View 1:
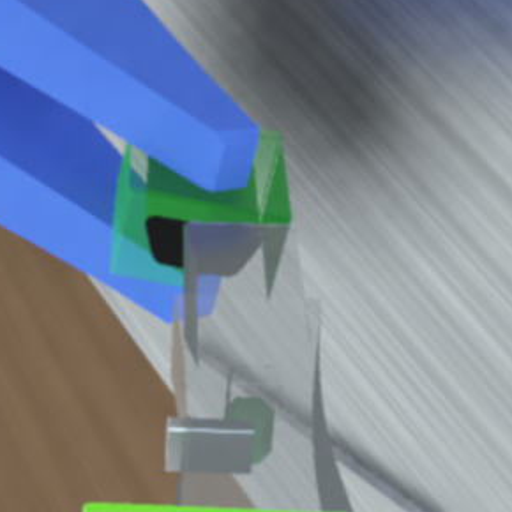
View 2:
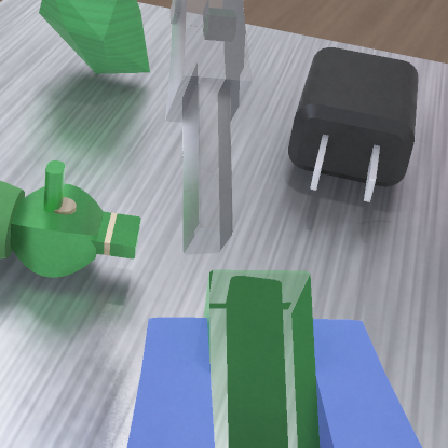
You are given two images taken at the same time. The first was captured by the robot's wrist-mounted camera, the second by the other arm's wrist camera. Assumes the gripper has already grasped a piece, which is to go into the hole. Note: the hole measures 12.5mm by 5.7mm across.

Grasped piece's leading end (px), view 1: [238, 241]
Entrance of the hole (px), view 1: [199, 248]
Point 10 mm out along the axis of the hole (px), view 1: [200, 294]
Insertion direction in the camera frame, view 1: [0.05, -0.50, 0.87]
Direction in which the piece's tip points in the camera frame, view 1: [0.05, -0.50, 0.87]
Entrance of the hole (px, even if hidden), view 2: [253, 290]
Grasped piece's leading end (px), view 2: [208, 242]
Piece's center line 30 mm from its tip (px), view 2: [206, 25]
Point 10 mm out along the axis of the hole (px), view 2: [250, 208]
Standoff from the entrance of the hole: 6.6 mm
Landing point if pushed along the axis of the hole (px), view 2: [209, 296]
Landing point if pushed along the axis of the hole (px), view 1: [236, 212]

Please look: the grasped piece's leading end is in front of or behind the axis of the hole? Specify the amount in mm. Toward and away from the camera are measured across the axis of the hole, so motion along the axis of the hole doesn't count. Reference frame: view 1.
In front, 4.0 mm

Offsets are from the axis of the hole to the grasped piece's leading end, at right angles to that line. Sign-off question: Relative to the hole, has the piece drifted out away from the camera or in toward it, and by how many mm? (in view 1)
In toward the camera, 4.0 mm

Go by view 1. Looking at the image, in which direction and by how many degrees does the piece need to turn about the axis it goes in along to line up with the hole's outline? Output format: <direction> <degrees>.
clockwise 10.0
